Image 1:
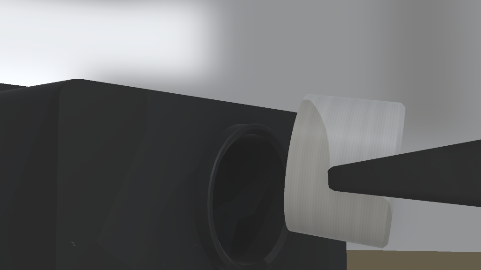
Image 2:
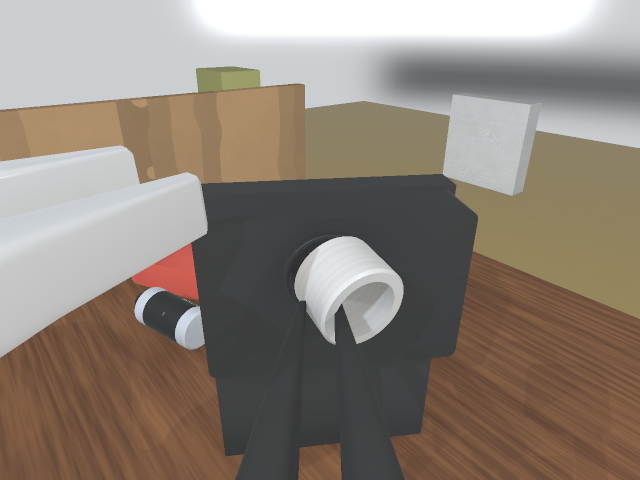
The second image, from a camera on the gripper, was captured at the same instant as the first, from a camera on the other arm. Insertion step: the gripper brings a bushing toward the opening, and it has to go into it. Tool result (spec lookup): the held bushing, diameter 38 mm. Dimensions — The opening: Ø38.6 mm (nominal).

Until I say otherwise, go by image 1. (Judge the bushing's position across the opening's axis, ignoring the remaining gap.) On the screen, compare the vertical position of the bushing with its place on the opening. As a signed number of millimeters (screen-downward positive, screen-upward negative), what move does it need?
+11 mm
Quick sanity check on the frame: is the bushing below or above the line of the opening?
Above
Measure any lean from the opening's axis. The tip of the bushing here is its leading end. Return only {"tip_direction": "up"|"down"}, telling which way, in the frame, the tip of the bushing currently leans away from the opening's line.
{"tip_direction": "up"}
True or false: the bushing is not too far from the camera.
True
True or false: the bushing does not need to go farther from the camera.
False
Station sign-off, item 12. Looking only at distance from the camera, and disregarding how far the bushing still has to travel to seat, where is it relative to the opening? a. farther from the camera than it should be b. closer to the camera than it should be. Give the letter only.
b
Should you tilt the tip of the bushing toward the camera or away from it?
away
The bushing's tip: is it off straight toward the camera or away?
Toward, by 20°.
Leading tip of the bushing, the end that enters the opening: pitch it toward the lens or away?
Away
